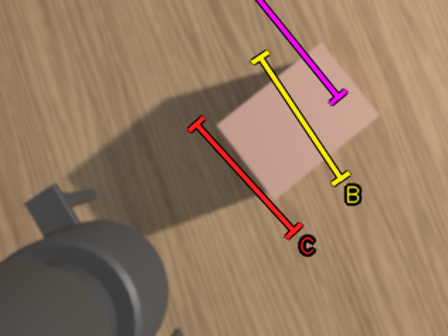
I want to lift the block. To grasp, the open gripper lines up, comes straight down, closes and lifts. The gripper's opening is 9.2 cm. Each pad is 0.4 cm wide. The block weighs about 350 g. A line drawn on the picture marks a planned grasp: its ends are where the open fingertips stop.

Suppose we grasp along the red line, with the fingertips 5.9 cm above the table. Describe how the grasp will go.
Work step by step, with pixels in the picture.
Open fingertips: (196, 124) and (293, 231)
Way in: clear.
Between the pads: nothing. They close 0.5 cm to the side of it.
Answer: The fingers miss it, and close on air.
